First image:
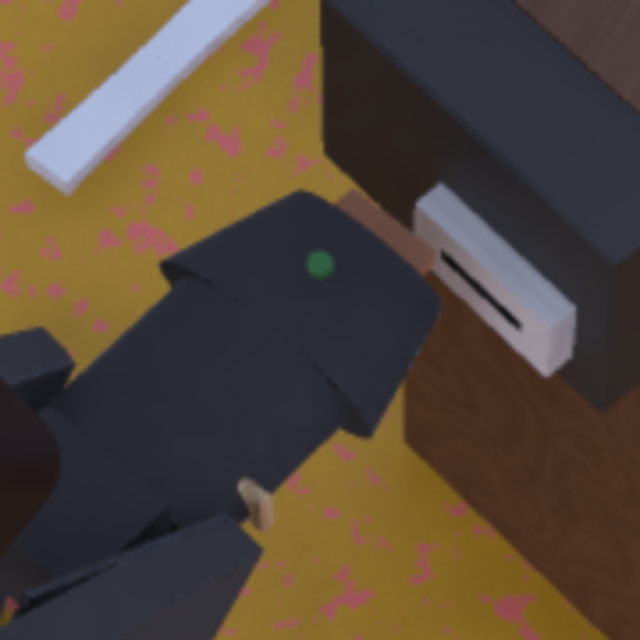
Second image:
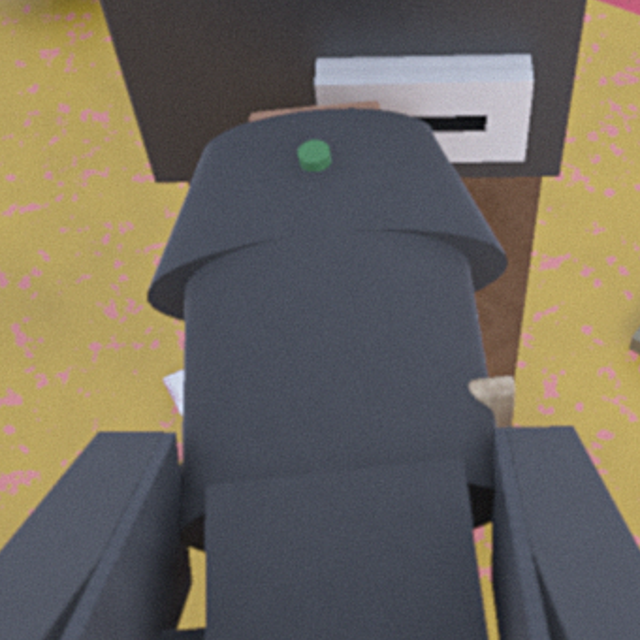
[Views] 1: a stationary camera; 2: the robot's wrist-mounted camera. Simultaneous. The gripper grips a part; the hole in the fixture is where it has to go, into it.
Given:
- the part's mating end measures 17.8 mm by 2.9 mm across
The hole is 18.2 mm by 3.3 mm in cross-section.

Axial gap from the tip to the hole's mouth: 4 mm
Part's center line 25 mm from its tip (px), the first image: (283, 330)
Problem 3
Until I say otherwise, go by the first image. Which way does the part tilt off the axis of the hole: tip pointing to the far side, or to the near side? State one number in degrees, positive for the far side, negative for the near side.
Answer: 1.3
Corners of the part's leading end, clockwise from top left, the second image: (252, 112), (376, 100), (377, 115), (255, 127)
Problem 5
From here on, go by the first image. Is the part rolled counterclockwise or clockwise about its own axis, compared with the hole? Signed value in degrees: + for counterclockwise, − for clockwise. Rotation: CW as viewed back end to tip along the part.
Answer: 1.6
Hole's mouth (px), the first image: (480, 290)
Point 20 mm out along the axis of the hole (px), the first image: (384, 367)
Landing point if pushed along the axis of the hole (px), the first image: (415, 208)
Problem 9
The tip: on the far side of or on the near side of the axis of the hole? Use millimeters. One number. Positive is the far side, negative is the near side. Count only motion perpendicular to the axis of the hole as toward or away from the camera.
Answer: 0
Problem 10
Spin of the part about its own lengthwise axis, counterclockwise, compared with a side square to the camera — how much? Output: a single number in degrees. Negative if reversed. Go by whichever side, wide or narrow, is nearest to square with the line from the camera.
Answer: 23.2
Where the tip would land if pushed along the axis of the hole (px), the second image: (316, 93)
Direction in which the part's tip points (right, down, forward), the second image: [-0.09, -0.83, 0.55]
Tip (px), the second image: (315, 114)
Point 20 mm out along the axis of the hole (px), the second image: (426, 229)
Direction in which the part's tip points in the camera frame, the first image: [0.65, -0.62, 0.44]
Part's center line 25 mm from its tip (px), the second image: (325, 255)
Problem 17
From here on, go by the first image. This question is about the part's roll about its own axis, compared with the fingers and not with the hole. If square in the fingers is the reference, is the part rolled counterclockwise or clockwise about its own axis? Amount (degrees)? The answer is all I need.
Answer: 1.6° counterclockwise
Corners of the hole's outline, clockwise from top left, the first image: (440, 247), (521, 323), (521, 333), (440, 258)
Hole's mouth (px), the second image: (424, 124)
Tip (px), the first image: (395, 224)
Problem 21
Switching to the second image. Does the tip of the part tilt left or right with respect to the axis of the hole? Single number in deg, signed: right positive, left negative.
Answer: -5.3
